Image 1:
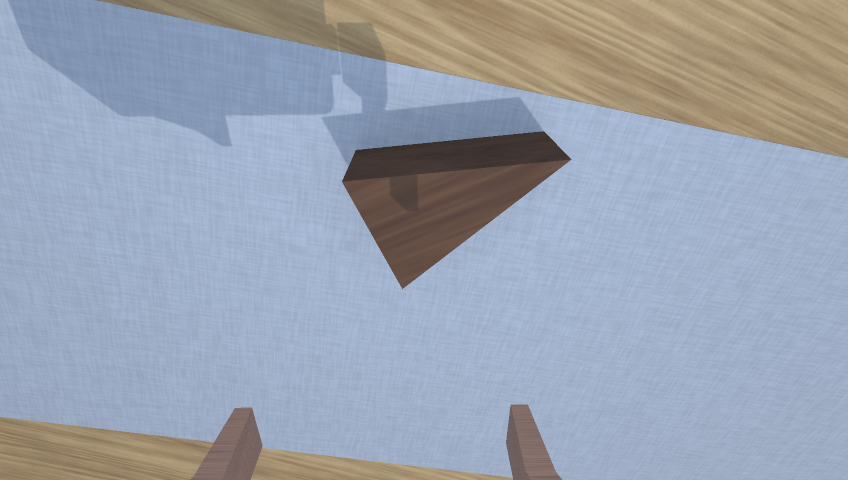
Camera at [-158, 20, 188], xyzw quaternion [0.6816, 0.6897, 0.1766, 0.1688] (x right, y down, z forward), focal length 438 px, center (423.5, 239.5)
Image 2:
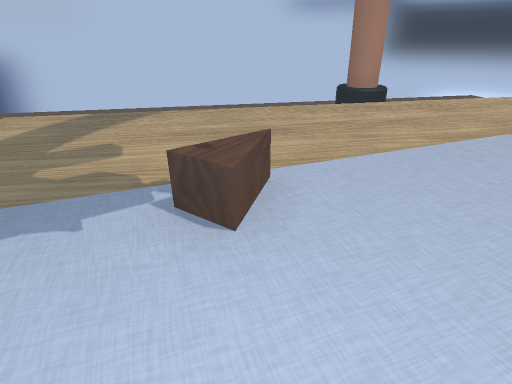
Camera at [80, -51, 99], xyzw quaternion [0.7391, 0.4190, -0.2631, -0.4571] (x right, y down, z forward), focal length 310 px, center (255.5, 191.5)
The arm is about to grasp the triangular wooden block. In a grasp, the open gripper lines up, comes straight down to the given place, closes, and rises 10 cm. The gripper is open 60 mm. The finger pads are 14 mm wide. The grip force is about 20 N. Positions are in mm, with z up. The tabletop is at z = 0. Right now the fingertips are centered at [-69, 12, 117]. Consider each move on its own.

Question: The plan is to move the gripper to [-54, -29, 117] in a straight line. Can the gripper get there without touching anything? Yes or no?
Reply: Yes

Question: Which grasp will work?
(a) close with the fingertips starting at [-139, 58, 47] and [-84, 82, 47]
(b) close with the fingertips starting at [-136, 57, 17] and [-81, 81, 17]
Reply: (b)

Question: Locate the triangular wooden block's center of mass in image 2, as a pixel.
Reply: [227, 175]

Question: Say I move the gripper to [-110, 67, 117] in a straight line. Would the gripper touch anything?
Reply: No.

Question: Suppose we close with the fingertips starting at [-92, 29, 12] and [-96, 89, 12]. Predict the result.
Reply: A finger hits the triangular wooden block on the way in.

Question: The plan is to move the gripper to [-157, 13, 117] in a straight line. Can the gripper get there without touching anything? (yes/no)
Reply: yes
